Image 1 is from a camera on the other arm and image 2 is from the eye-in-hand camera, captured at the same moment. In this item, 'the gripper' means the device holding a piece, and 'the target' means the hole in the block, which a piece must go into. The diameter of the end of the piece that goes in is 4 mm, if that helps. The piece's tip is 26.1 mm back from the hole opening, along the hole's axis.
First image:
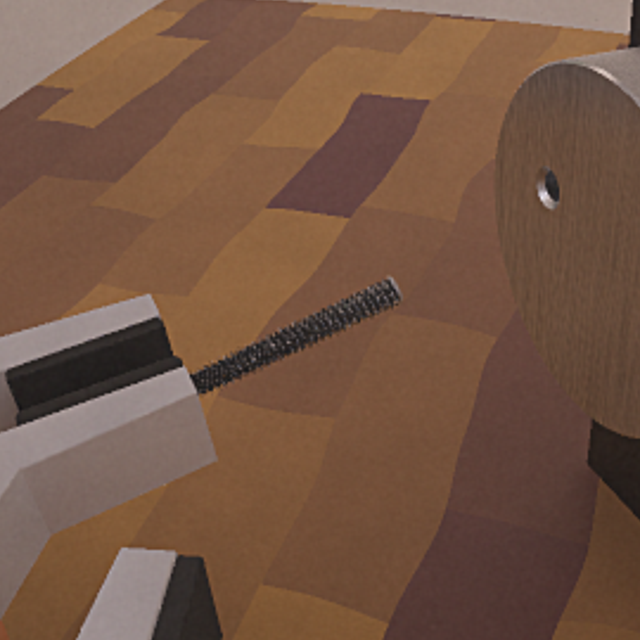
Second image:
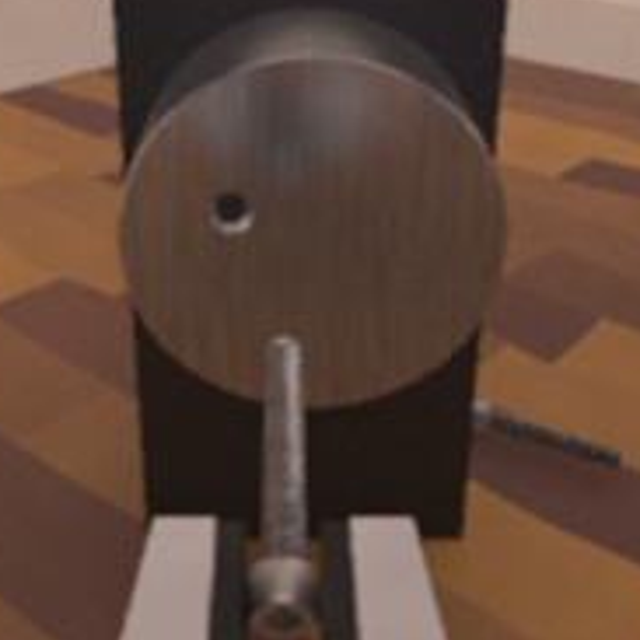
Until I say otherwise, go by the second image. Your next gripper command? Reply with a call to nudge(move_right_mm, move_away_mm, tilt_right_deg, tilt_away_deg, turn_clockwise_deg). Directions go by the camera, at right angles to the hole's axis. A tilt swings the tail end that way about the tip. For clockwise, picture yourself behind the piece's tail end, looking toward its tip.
nudge(-7.2, -4.5, 0, -13, 0)
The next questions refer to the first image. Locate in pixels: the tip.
(396, 289)
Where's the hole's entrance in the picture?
(548, 187)
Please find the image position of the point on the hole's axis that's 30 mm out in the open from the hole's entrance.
(344, 237)
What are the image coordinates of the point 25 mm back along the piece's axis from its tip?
(213, 376)
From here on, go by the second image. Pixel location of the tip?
(285, 350)
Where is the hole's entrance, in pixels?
(230, 211)
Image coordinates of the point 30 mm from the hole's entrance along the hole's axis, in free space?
(217, 329)
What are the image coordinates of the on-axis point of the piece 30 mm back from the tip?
(283, 598)
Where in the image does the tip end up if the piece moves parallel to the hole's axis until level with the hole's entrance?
(284, 245)
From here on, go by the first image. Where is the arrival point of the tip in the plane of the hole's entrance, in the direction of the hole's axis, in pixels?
(573, 241)
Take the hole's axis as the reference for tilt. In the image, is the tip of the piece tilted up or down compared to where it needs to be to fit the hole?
up
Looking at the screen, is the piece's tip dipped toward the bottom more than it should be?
No
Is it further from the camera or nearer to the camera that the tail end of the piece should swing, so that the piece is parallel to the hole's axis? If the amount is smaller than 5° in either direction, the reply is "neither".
nearer
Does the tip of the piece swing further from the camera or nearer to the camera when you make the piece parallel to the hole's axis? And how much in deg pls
further, 7°
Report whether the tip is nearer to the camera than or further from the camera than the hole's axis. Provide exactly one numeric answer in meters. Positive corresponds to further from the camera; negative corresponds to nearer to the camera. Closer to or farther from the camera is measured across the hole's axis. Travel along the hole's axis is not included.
-0.003
